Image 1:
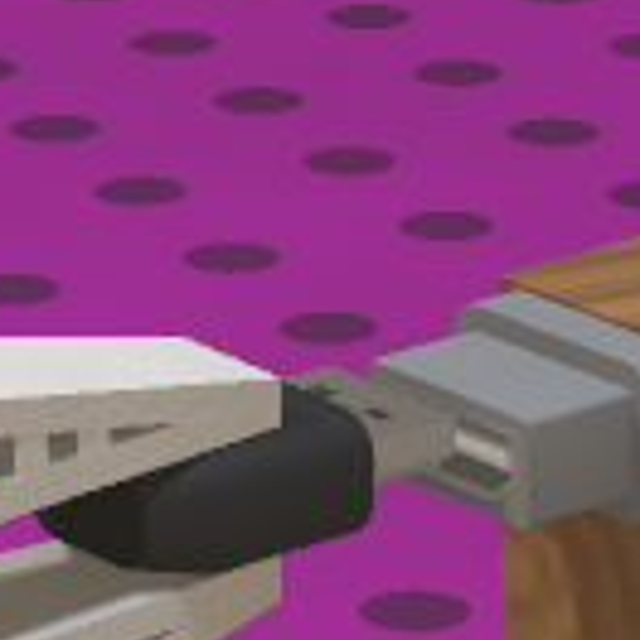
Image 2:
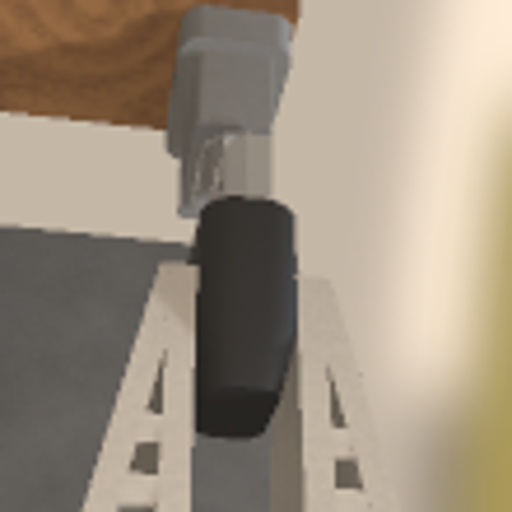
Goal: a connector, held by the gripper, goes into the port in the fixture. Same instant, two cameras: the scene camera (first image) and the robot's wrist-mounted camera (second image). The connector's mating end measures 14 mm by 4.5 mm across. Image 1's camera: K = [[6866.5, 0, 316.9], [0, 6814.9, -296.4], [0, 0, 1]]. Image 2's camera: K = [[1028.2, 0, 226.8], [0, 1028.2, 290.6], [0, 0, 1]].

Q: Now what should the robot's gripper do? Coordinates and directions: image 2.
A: Move the connector 2 mm left and 3 mm farther from the camera. Then slide it straight in.

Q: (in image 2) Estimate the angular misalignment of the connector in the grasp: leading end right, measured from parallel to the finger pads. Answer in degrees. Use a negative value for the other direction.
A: 0
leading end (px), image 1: [394, 419]
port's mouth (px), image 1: [446, 443]
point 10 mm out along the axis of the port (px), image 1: [339, 475]
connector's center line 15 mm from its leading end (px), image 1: [234, 465]
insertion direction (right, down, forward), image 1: [0.77, -0.16, 0.61]
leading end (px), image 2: [239, 171]
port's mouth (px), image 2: [222, 176]
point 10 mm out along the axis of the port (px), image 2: [220, 251]
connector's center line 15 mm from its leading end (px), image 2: [237, 292]
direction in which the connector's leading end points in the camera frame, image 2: [0.02, -0.87, 0.49]
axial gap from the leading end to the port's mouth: 2 mm
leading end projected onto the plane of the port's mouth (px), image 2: [239, 158]
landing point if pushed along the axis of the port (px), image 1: [414, 413]

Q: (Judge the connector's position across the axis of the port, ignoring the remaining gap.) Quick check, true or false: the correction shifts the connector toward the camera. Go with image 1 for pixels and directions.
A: True

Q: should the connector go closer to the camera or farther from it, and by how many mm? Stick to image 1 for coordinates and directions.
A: closer to the camera, 3 mm
